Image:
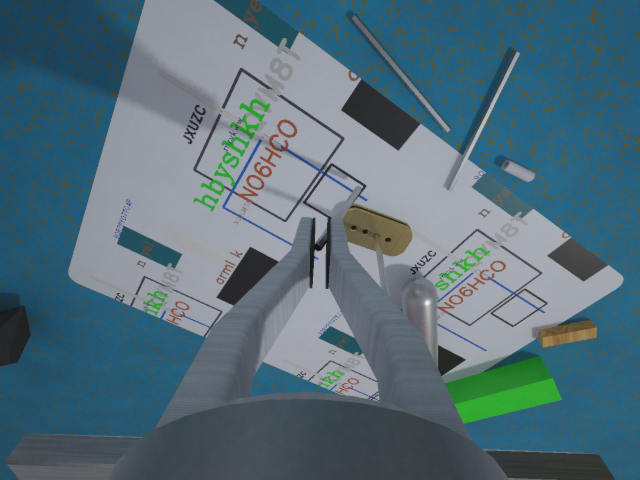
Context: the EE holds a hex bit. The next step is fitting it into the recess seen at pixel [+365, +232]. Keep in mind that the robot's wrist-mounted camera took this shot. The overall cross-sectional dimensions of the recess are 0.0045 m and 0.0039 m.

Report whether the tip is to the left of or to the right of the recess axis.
Left
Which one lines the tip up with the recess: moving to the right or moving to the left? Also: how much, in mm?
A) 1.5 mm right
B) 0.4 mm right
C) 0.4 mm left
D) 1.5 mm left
A
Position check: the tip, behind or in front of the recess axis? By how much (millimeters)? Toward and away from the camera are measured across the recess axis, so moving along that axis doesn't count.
In front, 35.9 mm
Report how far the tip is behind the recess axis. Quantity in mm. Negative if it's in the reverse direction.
-35.9
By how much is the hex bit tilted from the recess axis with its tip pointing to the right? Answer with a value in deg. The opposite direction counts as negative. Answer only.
14.3
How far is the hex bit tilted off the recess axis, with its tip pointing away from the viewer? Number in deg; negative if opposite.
8.8
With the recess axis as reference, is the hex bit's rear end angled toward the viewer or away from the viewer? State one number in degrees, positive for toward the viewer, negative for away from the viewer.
8.8
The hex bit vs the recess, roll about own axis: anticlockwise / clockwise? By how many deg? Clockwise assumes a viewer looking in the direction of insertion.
Unclear from this view: probably between 6.0° anticlockwise and 55.0° anticlockwise. A closer look or another angle would help.
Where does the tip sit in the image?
(358, 188)
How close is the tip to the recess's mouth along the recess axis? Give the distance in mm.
2.1 mm
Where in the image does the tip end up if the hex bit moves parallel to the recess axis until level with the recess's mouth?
(358, 187)
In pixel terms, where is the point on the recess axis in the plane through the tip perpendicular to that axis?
(365, 233)
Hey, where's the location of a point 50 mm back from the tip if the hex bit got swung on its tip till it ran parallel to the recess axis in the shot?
(362, 229)
